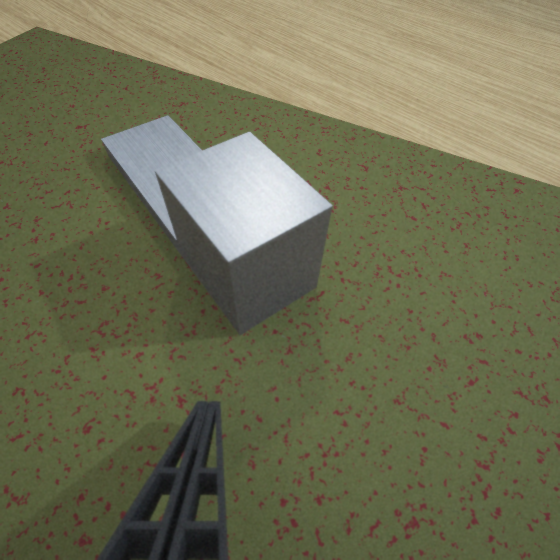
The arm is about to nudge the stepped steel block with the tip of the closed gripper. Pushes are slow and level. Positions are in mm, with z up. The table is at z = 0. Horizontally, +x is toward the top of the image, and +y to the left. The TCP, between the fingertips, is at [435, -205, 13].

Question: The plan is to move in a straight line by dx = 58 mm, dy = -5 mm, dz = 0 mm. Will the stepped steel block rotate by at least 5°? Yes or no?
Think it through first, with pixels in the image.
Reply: The push goes from [209, 406] to [236, 264].
In the image, it goes mostly up.
The center of mass is at [220, 215]. Projected to the push's height, it's at [221, 225].
The push's line passes right of the center of mass.
Pushing up, right of the center of mass, turns it counterclockwise.
Answer: Yes

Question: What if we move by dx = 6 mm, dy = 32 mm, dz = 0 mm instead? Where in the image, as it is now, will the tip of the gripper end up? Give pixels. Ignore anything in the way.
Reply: [115, 386]

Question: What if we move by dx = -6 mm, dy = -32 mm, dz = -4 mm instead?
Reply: [307, 429]

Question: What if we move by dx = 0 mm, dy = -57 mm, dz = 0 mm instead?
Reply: [383, 407]
